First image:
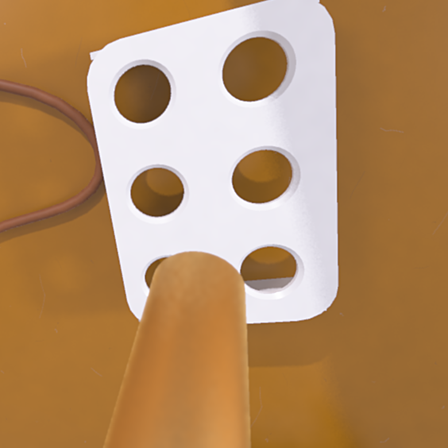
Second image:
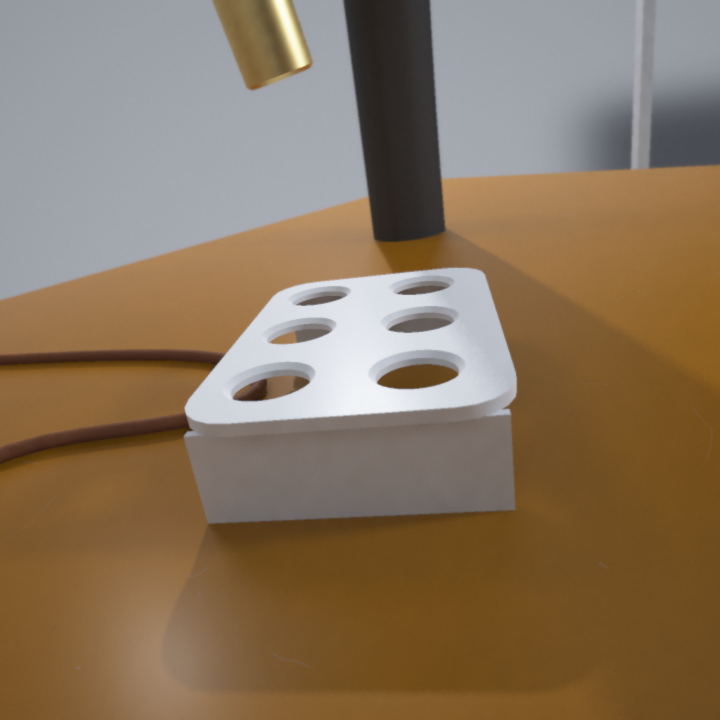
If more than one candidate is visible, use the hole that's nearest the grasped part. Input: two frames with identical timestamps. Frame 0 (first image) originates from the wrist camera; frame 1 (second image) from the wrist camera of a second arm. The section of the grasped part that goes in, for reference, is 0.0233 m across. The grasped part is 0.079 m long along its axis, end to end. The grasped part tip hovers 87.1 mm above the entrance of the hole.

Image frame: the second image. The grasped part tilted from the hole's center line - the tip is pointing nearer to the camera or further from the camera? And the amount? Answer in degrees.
5° further
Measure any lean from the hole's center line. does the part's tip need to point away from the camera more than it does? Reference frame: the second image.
no
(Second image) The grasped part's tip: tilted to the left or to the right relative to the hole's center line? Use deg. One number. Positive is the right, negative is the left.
12
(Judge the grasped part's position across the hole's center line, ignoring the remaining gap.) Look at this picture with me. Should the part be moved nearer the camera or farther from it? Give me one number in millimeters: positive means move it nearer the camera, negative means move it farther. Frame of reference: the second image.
-4.3 mm
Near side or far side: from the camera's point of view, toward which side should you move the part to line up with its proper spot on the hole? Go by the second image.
Far side
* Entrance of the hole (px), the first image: [156, 194]
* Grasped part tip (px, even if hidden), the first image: [197, 285]
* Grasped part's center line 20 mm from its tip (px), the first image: [190, 338]
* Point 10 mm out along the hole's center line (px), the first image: [156, 200]
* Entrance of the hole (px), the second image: [298, 330]
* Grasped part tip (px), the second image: [281, 79]
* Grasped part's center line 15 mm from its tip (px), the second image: [262, 29]
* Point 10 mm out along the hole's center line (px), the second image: [294, 305]
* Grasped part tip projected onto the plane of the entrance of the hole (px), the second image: [323, 329]
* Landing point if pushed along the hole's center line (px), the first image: [179, 195]
